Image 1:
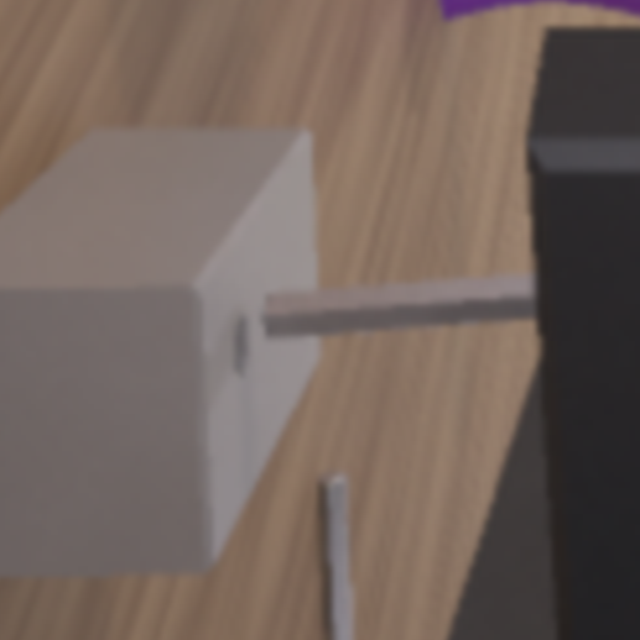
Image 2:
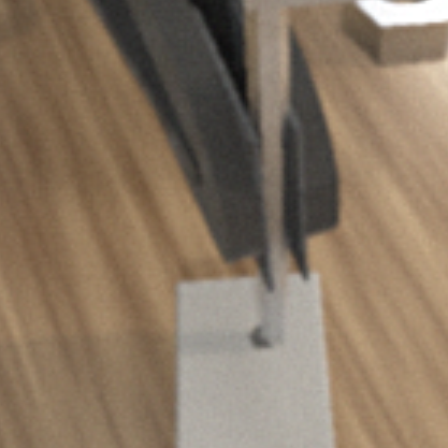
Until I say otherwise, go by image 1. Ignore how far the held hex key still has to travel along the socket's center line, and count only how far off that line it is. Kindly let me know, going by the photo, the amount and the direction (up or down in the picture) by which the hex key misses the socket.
Up, 2 mm

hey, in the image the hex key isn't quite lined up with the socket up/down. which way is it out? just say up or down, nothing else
up

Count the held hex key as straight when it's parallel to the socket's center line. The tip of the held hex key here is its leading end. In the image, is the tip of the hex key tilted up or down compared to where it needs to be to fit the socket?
down

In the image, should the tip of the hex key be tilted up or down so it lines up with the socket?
up

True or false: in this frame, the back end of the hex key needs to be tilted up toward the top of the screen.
False

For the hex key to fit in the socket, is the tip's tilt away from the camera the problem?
No
